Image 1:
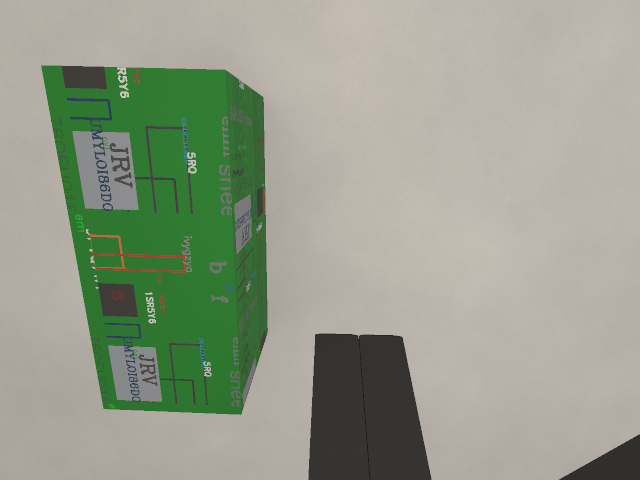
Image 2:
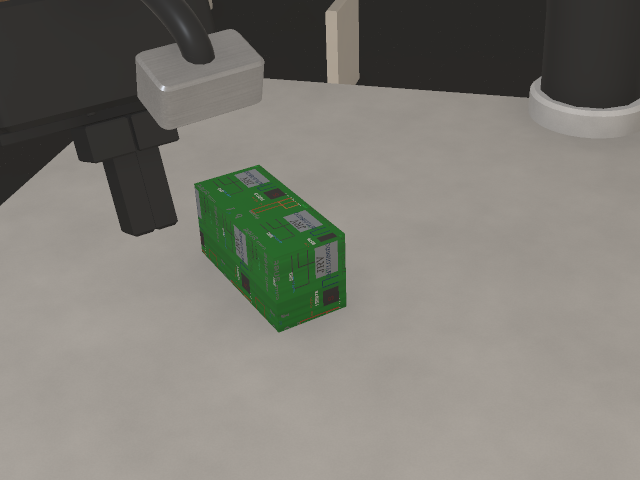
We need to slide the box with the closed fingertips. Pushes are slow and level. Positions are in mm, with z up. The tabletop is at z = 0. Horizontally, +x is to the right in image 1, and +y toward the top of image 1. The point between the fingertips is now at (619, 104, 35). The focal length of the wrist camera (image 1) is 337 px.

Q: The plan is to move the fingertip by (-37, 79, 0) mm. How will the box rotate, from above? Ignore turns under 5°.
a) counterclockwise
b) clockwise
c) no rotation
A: a
